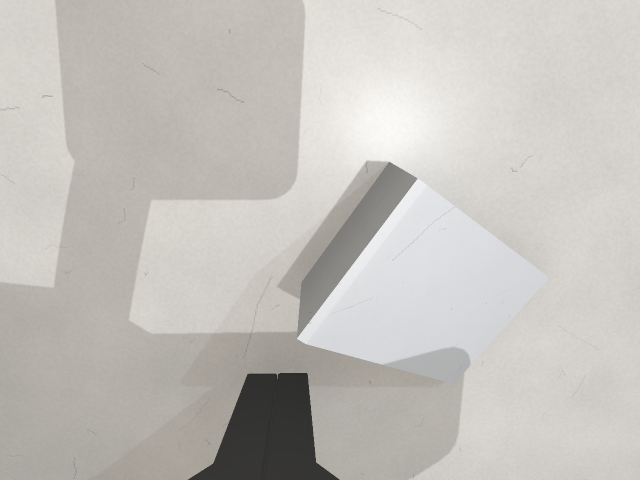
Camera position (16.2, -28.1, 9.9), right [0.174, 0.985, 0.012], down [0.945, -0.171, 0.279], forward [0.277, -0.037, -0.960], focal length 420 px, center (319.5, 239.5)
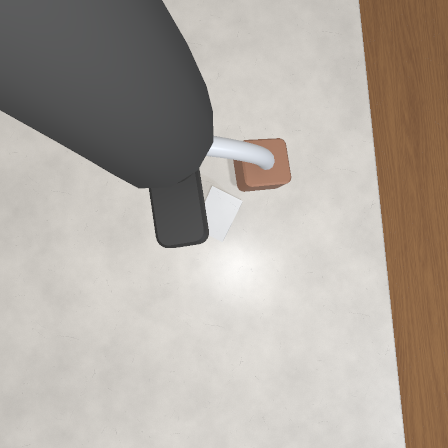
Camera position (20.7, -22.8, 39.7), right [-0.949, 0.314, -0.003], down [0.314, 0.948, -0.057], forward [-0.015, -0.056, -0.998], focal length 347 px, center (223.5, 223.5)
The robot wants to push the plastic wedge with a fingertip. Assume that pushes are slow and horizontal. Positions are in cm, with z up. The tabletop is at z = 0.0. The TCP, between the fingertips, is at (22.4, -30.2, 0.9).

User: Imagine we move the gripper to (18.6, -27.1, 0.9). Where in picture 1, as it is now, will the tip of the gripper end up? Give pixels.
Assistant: (378, 222)

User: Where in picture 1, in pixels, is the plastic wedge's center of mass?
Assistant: (410, 278)

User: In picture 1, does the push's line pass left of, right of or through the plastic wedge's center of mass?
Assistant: Left of it

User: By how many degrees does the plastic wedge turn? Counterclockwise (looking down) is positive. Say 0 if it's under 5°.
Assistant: -42
